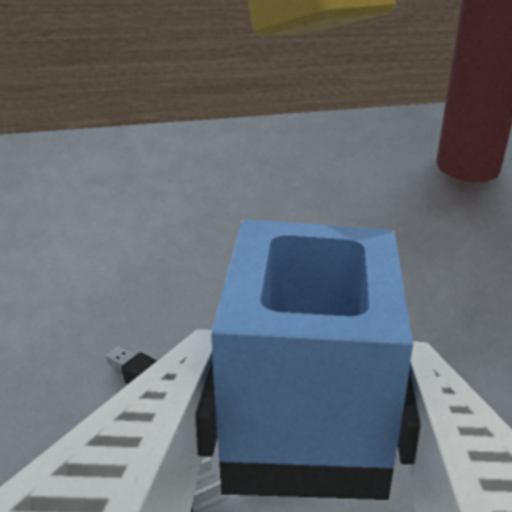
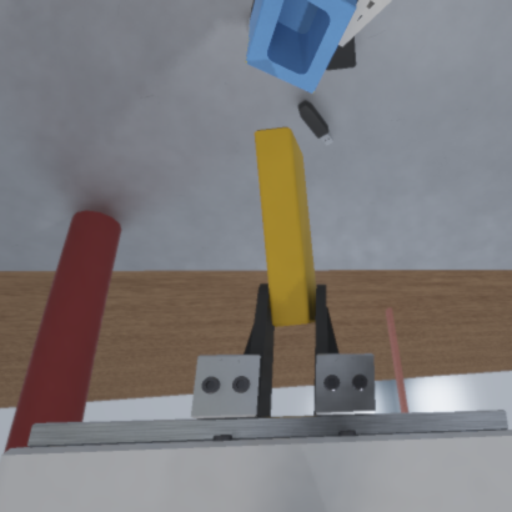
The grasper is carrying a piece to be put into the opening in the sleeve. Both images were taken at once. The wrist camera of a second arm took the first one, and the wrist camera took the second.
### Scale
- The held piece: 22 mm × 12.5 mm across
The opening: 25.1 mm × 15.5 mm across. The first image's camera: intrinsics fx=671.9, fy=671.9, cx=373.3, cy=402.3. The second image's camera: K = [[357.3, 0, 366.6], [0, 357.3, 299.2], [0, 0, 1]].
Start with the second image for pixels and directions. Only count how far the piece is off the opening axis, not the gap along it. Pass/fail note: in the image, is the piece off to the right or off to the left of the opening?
Off to the left
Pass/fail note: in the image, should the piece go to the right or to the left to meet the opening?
To the right
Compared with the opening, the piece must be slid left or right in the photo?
Right
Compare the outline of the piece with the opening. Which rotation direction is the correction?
Clockwise
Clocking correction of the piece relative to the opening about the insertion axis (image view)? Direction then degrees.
CW 33 deg
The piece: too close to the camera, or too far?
Too far
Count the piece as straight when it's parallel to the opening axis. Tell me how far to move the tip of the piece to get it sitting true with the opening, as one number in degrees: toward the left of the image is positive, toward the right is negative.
-8°
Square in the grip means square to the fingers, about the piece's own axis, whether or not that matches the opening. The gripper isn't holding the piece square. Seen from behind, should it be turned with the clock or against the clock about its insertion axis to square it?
It should be turned with the clock.
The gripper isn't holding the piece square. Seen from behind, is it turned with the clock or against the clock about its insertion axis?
It's turned against the clock.
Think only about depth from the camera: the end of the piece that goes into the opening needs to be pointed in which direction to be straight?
Away from the camera
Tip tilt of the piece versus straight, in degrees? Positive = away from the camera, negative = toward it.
-16°
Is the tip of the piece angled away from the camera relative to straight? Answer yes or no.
no
